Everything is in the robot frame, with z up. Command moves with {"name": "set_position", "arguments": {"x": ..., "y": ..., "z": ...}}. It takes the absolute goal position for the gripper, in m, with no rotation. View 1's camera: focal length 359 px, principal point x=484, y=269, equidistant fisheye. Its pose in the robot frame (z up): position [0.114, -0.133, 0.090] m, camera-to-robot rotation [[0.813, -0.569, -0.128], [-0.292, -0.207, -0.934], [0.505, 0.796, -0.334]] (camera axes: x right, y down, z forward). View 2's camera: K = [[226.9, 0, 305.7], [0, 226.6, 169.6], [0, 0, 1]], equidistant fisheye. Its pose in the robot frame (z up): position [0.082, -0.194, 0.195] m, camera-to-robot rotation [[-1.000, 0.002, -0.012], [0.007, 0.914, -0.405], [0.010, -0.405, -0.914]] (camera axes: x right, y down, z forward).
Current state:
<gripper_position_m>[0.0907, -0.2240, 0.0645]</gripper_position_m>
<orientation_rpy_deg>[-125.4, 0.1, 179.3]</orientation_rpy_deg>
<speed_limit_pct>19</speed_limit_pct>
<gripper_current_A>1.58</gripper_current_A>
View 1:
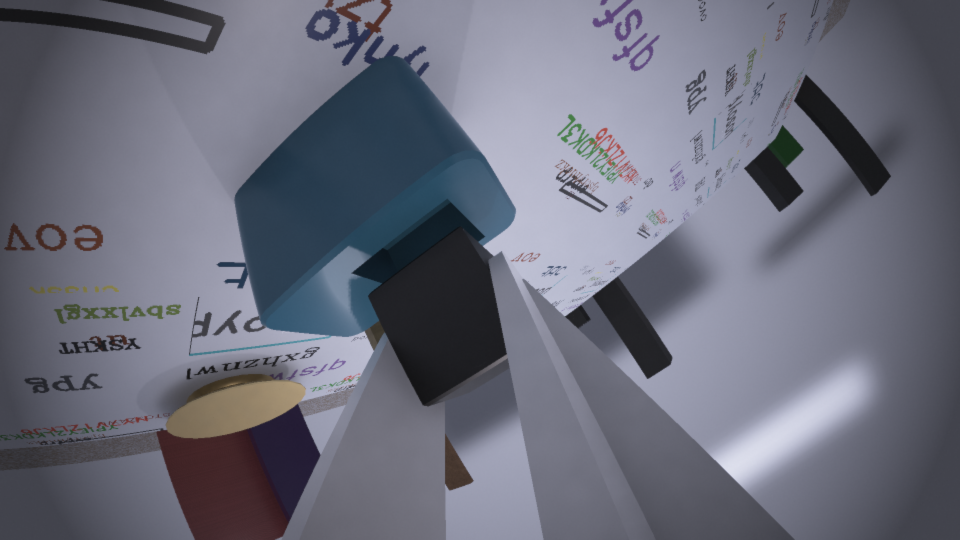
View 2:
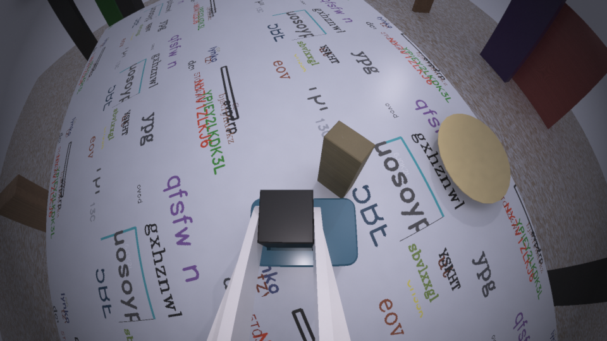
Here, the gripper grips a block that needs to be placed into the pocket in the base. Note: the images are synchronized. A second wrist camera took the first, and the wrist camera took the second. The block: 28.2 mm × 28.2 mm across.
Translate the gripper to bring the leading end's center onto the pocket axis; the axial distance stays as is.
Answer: {"name": "set_position", "arguments": {"x": 0.0907, "y": -0.2235, "z": 0.0645}}
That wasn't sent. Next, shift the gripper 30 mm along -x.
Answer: {"name": "set_position", "arguments": {"x": 0.0607, "y": -0.2240, "z": 0.0645}}
